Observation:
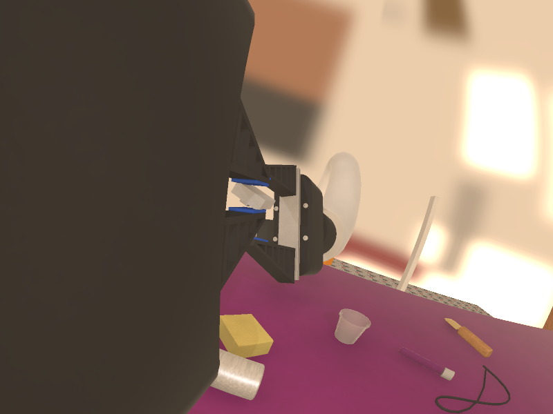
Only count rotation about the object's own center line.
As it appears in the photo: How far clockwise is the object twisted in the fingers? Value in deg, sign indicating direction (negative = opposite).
27.9
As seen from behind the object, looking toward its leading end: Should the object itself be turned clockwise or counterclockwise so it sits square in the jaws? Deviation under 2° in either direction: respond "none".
Counterclockwise
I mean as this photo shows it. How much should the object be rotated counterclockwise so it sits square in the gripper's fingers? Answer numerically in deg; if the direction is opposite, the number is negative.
27.9
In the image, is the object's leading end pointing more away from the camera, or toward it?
Away
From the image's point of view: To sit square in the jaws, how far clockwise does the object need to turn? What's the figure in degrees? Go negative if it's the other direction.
-27.9
